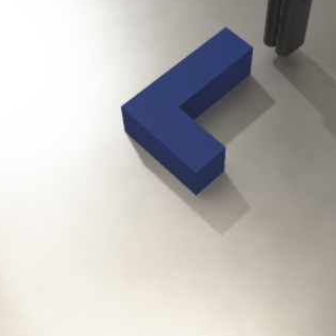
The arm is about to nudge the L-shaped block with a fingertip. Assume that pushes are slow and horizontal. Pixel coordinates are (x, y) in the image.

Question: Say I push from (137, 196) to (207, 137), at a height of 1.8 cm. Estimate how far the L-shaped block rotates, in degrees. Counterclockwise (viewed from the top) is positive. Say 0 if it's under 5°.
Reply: 24
